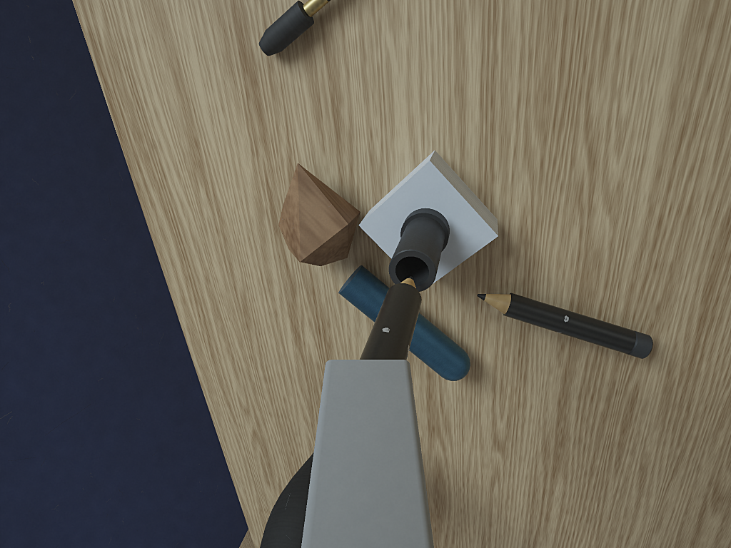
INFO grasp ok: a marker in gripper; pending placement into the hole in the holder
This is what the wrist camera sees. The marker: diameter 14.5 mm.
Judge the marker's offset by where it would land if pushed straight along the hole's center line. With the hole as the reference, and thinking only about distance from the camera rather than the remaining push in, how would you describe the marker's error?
Further from the camera than the target
